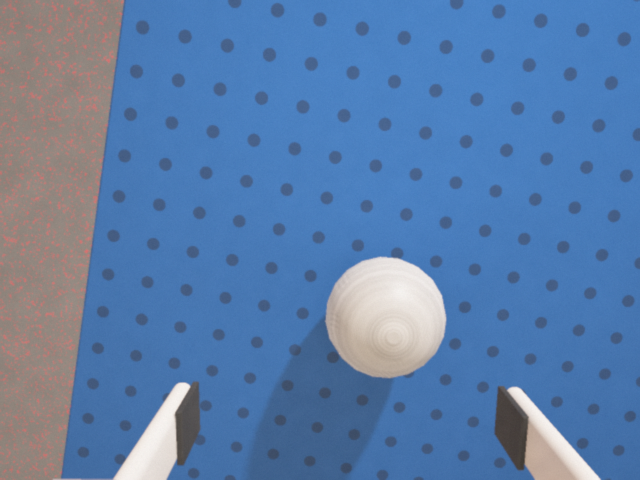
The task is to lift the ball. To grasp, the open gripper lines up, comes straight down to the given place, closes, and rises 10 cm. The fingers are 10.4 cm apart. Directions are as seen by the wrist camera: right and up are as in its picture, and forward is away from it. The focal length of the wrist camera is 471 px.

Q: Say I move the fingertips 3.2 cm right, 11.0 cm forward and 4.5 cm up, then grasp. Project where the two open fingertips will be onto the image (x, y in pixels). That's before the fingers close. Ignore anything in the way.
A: (302, 262) and (479, 264)

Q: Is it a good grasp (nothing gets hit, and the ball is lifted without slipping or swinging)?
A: No.
